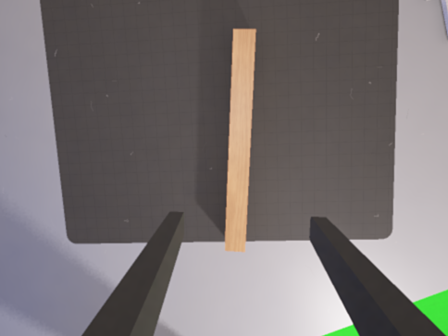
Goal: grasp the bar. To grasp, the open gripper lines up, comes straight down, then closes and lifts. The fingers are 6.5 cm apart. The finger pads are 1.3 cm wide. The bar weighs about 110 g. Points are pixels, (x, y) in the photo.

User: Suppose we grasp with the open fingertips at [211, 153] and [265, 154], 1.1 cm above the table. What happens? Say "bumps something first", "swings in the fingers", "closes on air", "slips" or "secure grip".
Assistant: secure grip
